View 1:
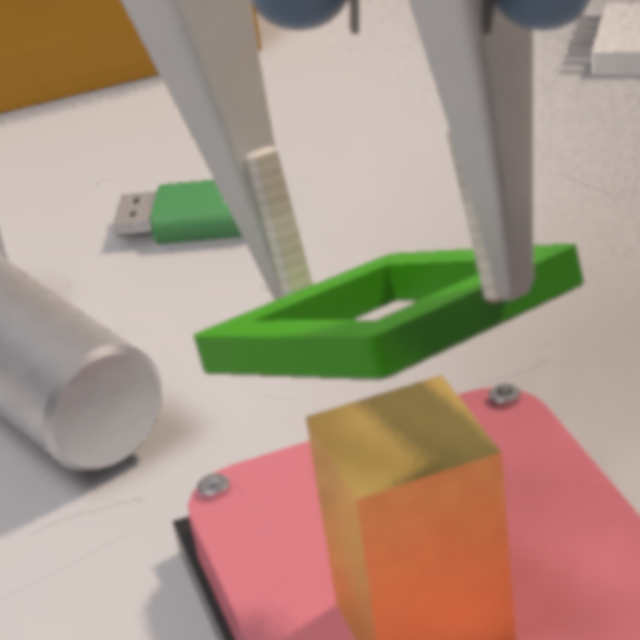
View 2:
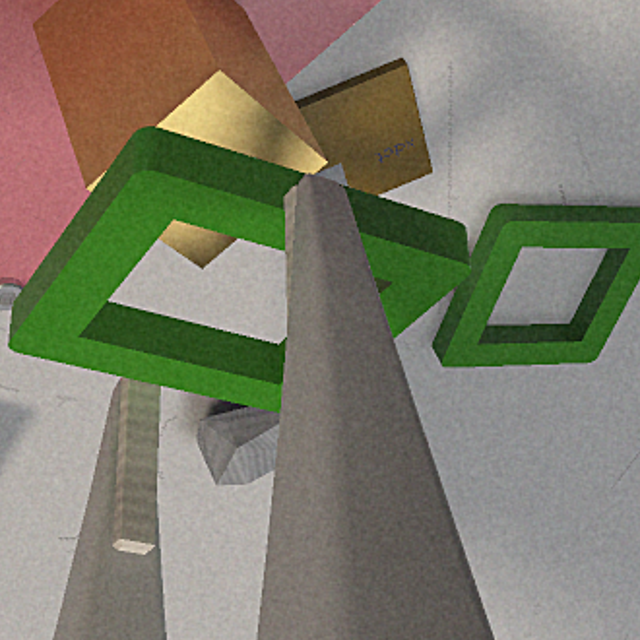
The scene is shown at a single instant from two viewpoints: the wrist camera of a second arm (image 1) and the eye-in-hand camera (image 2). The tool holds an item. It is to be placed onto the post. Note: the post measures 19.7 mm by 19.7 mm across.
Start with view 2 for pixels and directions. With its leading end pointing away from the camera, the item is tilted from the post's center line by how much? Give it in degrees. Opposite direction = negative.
-10

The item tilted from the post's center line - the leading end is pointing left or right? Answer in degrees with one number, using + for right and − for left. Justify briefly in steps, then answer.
Leading end at x=231, y=267
10 mm back along its center line: x=231, y=351
If it were straight, that would be at x=259, y=333
The difference has a component of 33.6 px left
At about 10.15 px/mm, that's 33.6 / 10.15 = 3.3 mm
Its tail end leans asin(3.3 / 10) = 19° that way, so its leading end points right
So: 19

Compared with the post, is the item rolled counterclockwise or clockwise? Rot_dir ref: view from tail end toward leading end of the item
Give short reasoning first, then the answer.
Across its leading end, its midline runs from x=68, y=222 to x=378, y=307
Matched to the post, that would run from x=114, y=186 to x=330, y=335
So it's rolled about 25° counterclockwise
So: counterclockwise

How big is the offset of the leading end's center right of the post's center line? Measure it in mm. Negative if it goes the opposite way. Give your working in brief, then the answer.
Leading end at x=231, y=267, post at x=210, y=175
Gap along the axis ≈ 15.0 mm
Pushed straight on, it lands at x=194, y=179
Its miss has a component of 16.3 px left
Scale that way ≈ 8.99 px/mm
Offset = 16.3 / 8.99 = 1.8 mm
So: -1.8
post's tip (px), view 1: x=400, y=433
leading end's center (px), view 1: x=391, y=329
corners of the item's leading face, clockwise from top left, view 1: x=198, y=375, x=398, y=288, x=591, y=282, x=383, y=381
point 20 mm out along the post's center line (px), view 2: x=262, y=294
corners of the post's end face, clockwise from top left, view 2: x=86, y=188, x=219, y=69, x=327, y=162, x=202, y=269
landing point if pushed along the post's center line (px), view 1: x=403, y=425

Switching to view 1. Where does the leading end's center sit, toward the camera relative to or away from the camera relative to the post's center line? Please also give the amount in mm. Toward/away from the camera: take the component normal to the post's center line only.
away, 1.8 mm

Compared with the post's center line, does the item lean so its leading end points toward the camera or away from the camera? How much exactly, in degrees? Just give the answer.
toward, 20°

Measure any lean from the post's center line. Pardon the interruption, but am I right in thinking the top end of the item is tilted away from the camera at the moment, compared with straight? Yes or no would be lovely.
Yes

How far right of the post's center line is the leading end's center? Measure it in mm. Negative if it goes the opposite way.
0.5

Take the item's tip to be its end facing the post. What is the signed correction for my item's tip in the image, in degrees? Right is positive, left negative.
-7°
